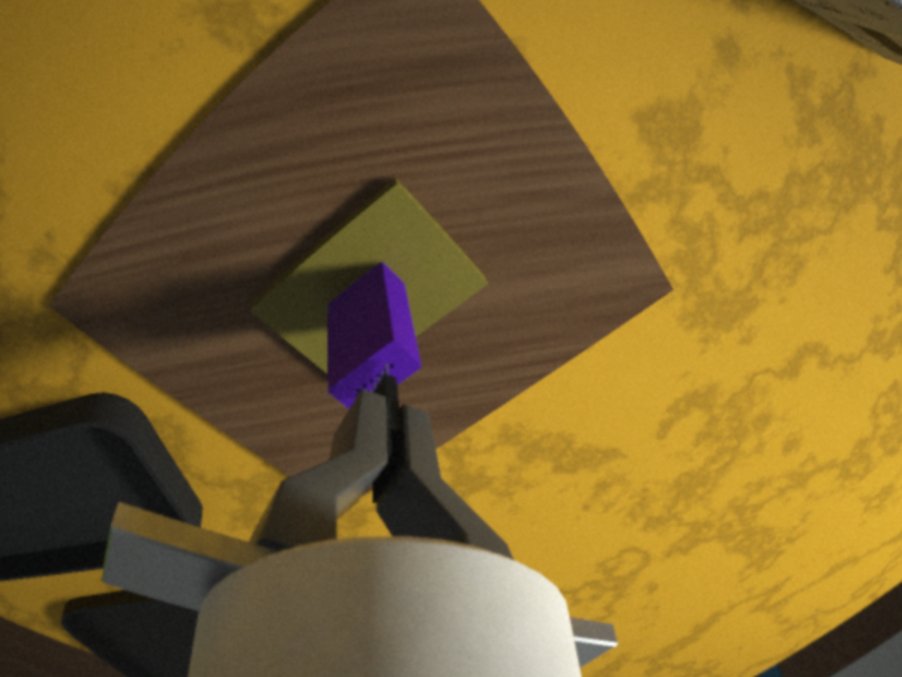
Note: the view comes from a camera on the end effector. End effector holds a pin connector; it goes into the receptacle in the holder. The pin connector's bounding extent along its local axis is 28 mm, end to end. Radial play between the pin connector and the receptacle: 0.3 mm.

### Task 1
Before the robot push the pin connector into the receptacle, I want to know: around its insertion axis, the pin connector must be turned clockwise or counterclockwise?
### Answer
Clockwise
